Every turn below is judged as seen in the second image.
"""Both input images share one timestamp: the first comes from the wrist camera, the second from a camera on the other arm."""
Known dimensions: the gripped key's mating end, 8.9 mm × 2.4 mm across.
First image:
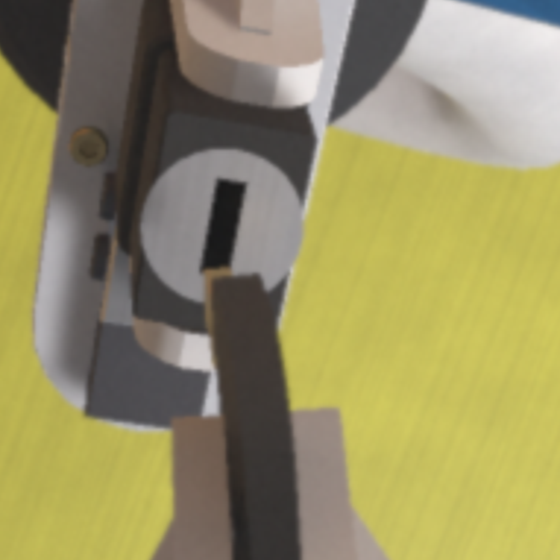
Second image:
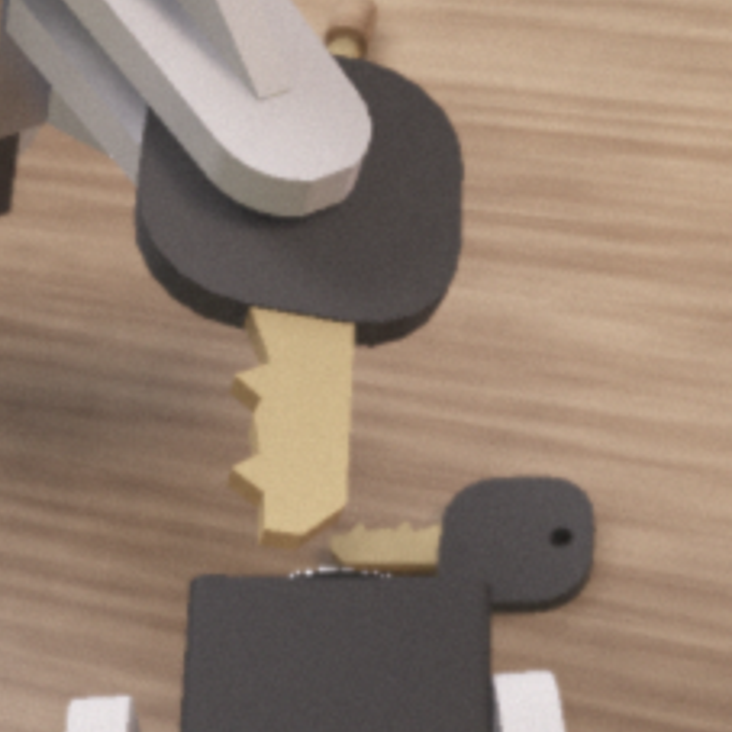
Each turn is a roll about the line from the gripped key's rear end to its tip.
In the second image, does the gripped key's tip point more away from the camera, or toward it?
toward
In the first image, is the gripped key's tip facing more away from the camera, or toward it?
away
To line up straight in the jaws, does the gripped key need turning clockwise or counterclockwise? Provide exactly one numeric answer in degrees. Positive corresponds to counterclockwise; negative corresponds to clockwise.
0.0
